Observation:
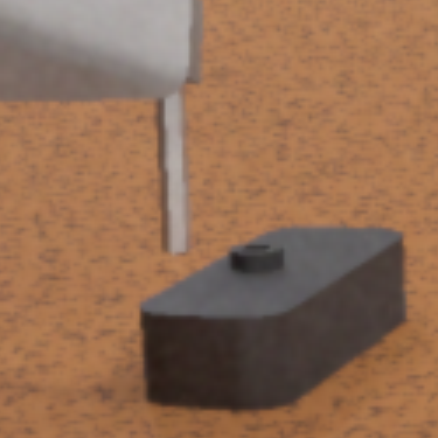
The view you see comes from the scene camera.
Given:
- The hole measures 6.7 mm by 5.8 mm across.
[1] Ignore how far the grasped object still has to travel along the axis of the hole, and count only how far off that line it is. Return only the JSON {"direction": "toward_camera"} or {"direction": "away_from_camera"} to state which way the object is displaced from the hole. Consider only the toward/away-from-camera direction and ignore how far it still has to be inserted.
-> {"direction": "toward_camera"}
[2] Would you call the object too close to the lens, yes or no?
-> Yes
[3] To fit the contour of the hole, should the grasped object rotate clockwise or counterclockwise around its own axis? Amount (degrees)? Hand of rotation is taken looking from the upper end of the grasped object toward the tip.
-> Hard to tell from this view: probably between 8° clockwise and 46° counterclockwise. I'd look again from closer, or from another side.
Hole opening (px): [256, 247]
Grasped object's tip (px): [177, 251]
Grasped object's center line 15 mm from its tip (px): [173, 175]
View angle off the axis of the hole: 78°
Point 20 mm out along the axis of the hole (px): [251, 153]
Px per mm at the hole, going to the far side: 1.0
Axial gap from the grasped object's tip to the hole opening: 9 mm
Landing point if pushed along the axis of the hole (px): [180, 296]
